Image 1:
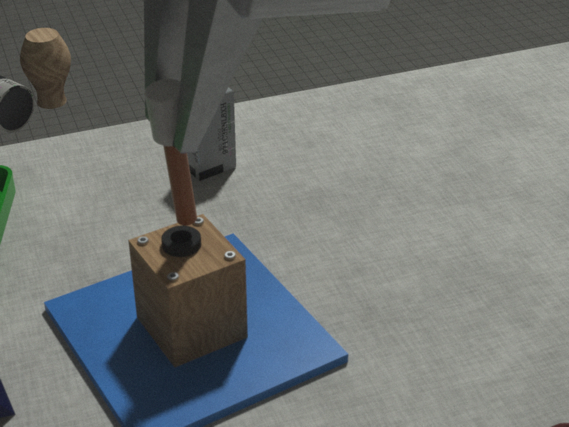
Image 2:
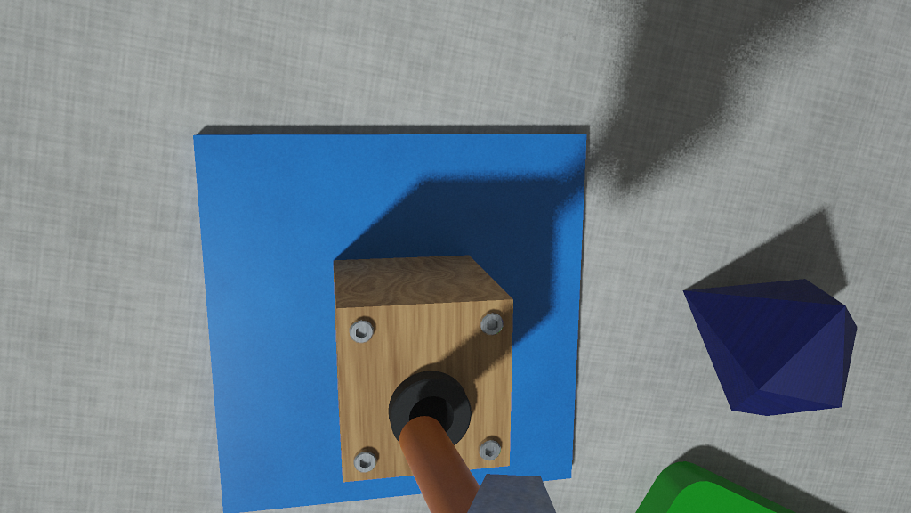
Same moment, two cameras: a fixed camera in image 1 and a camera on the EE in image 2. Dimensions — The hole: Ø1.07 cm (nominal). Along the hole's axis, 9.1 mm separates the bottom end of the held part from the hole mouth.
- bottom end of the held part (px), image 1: (186, 219)
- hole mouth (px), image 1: (181, 236)
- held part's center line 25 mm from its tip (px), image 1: (180, 179)
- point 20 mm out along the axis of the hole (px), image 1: (178, 203)
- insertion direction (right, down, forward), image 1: [0.00, 0.81, 0.59]
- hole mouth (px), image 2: (431, 417)
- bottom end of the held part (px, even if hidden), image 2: (421, 436)
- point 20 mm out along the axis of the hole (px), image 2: (446, 460)
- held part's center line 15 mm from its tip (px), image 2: (438, 468)
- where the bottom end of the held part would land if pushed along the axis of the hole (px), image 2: (415, 418)
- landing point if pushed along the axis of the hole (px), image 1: (188, 234)
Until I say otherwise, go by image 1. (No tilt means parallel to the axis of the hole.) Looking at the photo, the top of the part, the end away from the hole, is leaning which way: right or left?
left
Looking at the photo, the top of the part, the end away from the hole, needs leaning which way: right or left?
right
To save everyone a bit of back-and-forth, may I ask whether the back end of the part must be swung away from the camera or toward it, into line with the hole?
Away
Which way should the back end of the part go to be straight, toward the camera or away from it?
Away from the camera, by 3.7°.
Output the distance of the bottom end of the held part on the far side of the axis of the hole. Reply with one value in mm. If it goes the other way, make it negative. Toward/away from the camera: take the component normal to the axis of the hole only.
1.5
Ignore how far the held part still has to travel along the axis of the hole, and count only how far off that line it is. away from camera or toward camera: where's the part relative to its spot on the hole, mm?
away from camera, 1.5 mm
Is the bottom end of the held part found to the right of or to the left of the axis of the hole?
right
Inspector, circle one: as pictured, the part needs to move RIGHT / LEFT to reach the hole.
Left
